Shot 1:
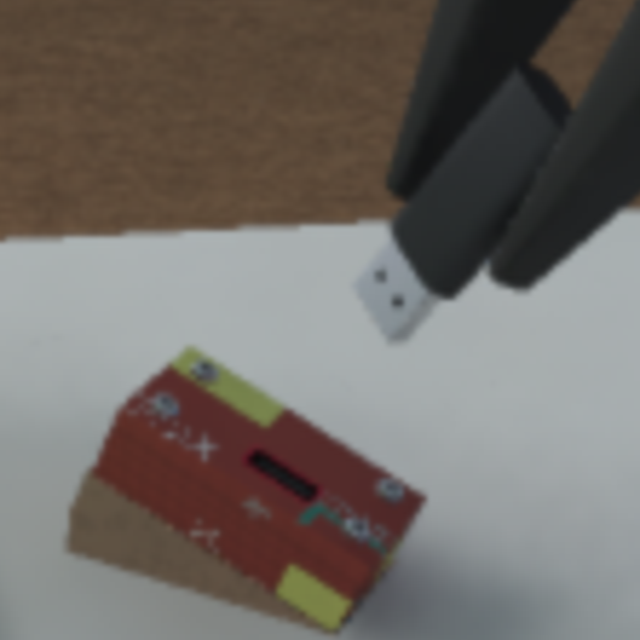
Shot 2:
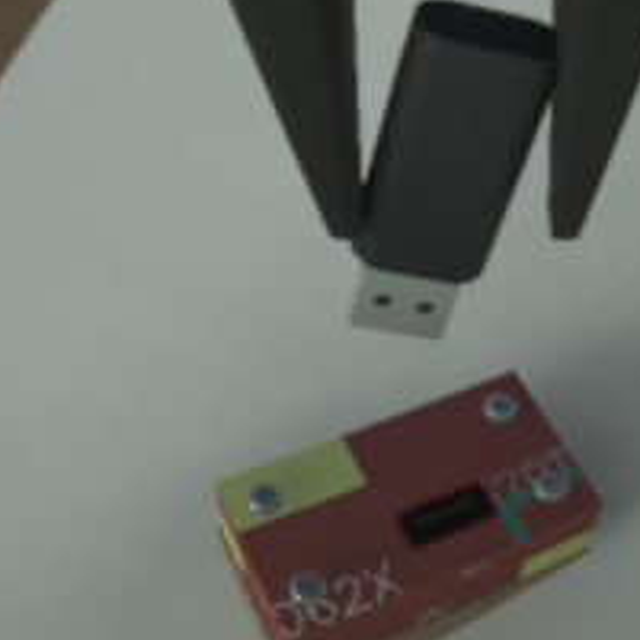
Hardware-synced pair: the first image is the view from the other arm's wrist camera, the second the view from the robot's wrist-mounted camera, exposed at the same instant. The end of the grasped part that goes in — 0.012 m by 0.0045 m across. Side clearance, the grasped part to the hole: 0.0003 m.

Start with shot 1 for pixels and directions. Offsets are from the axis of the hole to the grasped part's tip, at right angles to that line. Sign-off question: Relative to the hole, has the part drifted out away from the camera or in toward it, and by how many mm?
Out away from the camera, 17 mm
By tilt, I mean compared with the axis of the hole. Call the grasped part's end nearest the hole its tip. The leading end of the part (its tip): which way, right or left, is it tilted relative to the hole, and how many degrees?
Left, 11.1°
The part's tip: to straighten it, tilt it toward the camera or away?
Toward, by 1.8°.
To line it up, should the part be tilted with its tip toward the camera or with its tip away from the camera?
Tilt it 1.8° with its tip toward the camera.
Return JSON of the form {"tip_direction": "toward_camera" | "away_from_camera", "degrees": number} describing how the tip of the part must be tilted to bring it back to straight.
{"tip_direction": "toward_camera", "degrees": 1.8}
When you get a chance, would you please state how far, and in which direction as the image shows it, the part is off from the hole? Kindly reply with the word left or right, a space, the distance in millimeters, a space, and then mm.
right 2 mm
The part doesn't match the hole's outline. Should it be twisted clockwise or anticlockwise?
anticlockwise
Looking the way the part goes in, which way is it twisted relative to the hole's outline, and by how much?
Clockwise, 28.3°
